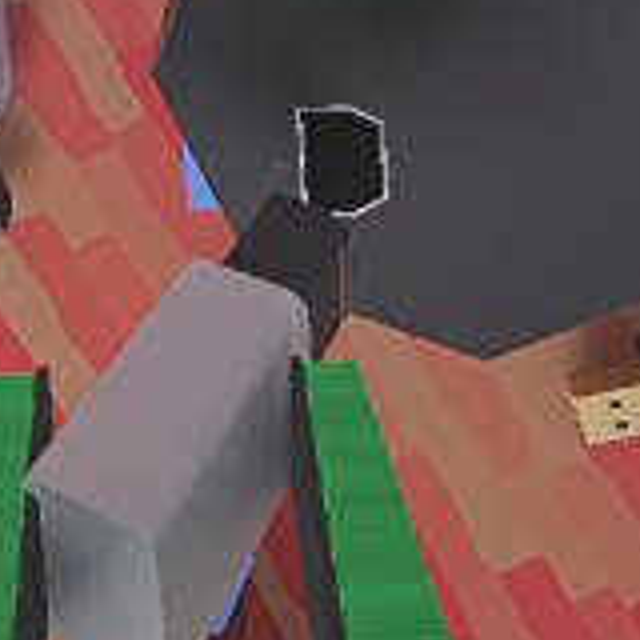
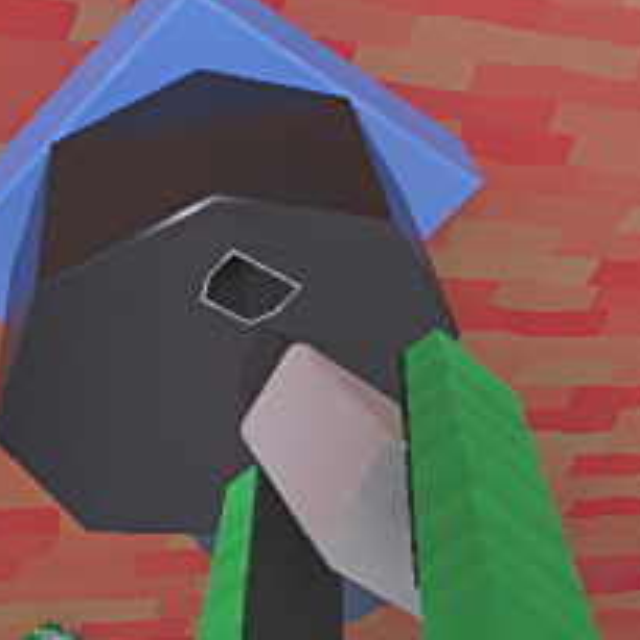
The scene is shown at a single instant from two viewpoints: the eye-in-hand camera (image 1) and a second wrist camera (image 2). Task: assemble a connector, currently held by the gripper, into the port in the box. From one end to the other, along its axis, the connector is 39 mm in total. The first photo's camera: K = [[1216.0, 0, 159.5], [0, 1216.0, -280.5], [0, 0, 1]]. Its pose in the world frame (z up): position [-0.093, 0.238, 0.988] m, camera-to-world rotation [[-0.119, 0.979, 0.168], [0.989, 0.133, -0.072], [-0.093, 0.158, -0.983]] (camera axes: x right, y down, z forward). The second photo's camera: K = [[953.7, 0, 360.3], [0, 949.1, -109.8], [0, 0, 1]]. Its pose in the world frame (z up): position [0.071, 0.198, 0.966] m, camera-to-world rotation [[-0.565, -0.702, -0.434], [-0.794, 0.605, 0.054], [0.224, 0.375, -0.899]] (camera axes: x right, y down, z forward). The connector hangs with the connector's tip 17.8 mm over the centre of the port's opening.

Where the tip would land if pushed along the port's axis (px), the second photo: (263, 274)
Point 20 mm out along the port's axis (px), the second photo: (264, 406)

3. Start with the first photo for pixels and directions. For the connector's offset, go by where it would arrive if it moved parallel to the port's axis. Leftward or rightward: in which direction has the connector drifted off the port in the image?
Leftward

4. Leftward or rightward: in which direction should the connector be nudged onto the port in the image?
Rightward
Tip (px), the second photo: (281, 374)
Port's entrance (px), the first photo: (342, 161)
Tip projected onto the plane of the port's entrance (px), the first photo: (310, 161)

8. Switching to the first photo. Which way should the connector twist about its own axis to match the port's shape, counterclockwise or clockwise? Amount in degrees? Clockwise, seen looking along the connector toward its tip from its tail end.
2° counterclockwise

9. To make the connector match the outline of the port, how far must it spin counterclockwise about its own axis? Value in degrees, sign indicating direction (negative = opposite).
+2

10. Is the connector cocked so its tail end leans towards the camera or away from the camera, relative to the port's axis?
Away

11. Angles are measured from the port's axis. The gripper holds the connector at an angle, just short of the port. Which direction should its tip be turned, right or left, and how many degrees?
Left, 27 degrees

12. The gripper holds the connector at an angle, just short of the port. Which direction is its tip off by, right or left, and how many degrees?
Right, 27 degrees
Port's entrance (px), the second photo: (246, 290)
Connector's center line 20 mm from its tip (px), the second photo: (341, 443)
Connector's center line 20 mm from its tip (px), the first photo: (219, 400)
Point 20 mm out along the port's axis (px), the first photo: (354, 266)
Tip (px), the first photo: (316, 252)

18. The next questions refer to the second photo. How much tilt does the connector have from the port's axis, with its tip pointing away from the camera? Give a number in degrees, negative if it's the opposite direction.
+24

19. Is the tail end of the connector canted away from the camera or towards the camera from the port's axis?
Towards
